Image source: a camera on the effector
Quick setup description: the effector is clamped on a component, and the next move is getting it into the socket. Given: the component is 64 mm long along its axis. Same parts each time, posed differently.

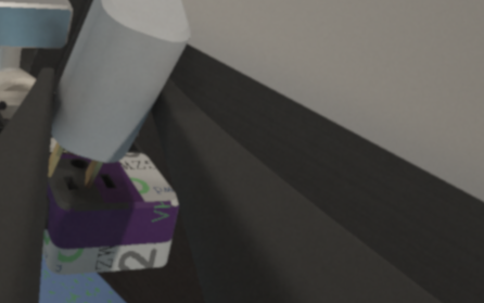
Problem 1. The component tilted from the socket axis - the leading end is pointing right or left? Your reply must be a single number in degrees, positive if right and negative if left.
-12.6
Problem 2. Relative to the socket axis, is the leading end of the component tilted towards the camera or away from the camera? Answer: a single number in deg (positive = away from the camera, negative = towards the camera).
14.3
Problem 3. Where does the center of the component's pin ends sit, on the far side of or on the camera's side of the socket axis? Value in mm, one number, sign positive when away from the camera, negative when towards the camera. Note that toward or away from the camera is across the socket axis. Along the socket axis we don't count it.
-2
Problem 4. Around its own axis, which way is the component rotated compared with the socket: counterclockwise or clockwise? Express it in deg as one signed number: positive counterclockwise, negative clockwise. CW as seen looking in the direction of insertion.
-15.6
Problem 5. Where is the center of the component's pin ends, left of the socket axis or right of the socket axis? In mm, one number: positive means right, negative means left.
-5
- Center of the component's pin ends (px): (69, 163)
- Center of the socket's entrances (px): (84, 172)
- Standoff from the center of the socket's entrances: 4 mm

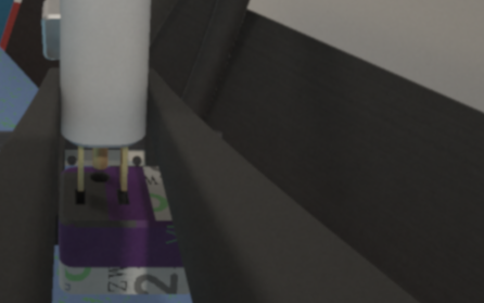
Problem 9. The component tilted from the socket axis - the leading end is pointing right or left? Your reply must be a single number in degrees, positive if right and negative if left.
0.0
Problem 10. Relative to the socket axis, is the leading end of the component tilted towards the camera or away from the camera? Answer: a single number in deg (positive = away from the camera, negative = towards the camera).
0.0
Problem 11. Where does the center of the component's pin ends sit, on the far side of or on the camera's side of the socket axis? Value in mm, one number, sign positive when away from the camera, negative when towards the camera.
0
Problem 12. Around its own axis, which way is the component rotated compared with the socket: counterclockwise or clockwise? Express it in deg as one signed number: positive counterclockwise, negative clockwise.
0.0
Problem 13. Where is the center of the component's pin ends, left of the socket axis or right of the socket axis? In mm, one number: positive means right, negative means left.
0
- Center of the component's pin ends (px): (101, 176)
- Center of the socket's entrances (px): (100, 187)
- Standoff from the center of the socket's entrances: 4 mm

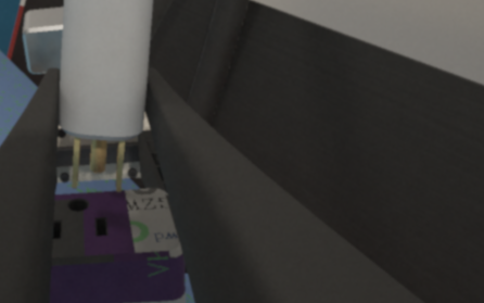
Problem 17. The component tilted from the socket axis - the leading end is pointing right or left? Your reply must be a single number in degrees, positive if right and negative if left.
-7.3
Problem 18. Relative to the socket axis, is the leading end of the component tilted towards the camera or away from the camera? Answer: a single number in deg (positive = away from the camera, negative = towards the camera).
-7.1
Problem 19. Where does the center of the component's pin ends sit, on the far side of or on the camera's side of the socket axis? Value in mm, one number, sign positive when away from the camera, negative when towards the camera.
8
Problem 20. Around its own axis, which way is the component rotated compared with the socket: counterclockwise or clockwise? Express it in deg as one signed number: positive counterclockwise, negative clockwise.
-3.9
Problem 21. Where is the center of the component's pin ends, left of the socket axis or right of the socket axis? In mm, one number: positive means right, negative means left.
6
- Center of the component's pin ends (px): (97, 178)
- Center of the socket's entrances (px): (78, 216)
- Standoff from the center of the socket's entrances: 7 mm

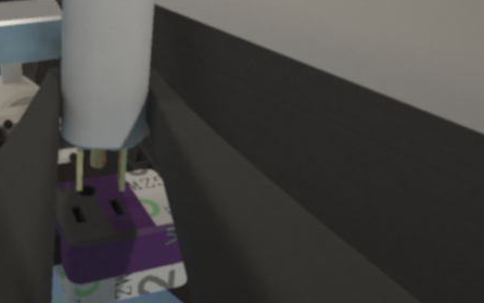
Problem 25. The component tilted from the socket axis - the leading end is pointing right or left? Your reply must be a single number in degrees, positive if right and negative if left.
-0.5
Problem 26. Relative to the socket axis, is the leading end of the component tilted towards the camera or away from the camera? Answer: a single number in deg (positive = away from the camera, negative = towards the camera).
-0.1
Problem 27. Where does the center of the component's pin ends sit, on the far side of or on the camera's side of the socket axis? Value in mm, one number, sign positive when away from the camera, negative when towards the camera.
-2
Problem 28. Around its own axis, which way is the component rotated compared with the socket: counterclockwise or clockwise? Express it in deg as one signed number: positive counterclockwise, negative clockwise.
-16.1
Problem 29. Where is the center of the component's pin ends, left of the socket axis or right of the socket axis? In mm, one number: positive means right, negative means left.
2
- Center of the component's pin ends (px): (98, 175)
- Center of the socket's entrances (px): (92, 200)
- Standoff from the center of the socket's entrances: 11 mm

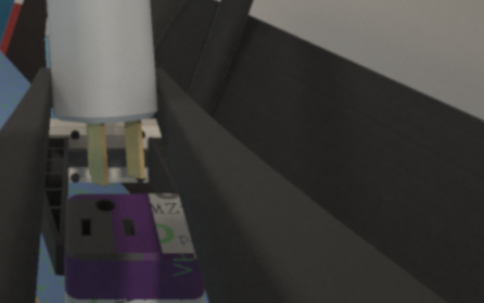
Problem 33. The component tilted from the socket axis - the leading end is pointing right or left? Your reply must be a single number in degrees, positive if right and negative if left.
4.9
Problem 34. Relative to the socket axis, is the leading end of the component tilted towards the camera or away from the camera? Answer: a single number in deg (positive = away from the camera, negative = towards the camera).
-19.8
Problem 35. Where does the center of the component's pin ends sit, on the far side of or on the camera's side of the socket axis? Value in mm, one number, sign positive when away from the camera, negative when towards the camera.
-6
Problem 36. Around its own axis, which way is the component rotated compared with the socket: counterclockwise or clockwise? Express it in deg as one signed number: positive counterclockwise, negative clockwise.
31.6
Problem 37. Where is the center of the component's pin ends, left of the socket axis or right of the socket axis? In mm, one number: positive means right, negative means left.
0
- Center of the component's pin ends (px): (108, 178)
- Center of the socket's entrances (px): (106, 216)
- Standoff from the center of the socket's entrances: 17 mm

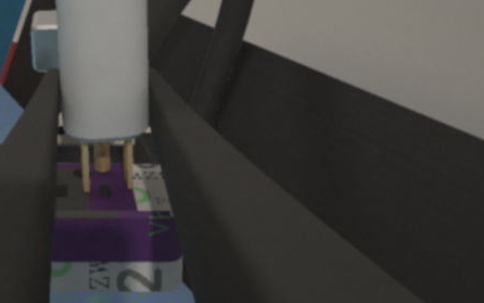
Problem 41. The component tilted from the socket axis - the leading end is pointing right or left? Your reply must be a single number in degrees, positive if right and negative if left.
2.4
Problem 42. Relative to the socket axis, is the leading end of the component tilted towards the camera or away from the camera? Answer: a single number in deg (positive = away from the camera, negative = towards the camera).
-0.9
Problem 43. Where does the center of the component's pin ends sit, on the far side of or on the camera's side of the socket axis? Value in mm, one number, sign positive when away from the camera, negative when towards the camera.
1
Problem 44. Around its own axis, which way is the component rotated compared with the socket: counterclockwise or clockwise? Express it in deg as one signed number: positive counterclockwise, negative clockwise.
4.3
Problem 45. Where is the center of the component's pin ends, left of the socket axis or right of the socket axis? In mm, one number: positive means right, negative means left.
7
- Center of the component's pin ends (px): (105, 178)
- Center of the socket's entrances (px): (83, 181)
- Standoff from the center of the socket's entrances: 1 mm

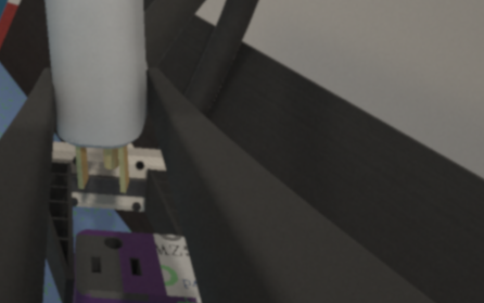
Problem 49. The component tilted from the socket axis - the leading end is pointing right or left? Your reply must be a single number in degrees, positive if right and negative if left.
9.1
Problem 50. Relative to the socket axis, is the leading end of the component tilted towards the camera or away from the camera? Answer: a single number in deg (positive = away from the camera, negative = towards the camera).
1.7
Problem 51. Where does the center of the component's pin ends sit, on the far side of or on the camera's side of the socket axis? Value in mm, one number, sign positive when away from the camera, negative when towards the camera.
-4
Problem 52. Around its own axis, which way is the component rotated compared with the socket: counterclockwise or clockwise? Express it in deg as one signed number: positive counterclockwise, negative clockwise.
-15.6
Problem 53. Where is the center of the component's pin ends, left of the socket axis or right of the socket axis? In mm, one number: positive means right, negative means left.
-5
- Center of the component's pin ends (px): (107, 176)
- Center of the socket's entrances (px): (114, 254)
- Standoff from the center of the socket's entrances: 30 mm

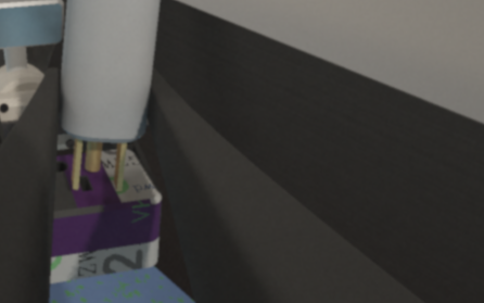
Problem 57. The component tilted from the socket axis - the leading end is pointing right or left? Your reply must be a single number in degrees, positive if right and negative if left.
-4.4
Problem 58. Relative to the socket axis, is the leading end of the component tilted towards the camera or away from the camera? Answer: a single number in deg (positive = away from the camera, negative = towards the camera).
-7.4
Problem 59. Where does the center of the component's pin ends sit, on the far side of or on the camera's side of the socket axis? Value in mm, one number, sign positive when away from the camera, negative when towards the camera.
-5
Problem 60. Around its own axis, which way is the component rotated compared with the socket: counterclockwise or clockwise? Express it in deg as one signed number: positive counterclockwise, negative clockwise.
-8.8
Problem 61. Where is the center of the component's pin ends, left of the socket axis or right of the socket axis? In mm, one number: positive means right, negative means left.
10
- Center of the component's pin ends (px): (94, 178)
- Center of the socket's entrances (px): (61, 176)
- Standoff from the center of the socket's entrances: 3 mm
